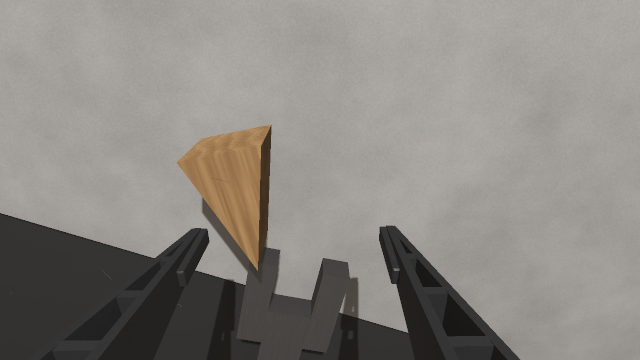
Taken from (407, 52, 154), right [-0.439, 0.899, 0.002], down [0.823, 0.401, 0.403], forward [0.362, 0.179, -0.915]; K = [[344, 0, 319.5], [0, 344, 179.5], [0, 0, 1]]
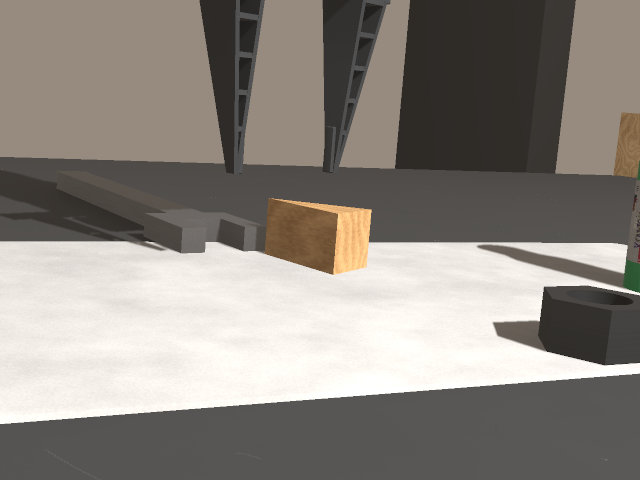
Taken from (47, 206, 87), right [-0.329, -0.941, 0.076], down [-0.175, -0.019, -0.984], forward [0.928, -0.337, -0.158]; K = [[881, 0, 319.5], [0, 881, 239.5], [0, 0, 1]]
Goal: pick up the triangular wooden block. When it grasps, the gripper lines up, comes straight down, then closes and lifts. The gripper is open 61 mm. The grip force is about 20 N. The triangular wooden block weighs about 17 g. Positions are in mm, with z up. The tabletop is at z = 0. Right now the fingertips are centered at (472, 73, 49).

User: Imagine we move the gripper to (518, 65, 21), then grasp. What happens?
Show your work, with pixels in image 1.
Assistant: Open fingertips: (179, 270) and (306, 269)
Their height above the table: 21 mm
Way in: clear.
Between the pads: nothing. They close 5 mm to the side of it.
Answer: The fingers miss it, and close on air.

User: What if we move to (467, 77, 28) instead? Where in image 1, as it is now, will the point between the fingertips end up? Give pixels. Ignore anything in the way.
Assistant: (309, 201)

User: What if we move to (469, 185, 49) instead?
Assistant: (543, 328)

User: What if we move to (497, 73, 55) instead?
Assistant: (265, 293)

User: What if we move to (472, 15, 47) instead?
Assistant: (133, 165)

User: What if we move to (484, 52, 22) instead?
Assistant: (240, 203)

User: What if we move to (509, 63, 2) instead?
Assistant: (252, 231)

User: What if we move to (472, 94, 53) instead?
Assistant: (346, 262)

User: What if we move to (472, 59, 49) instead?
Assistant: (257, 218)
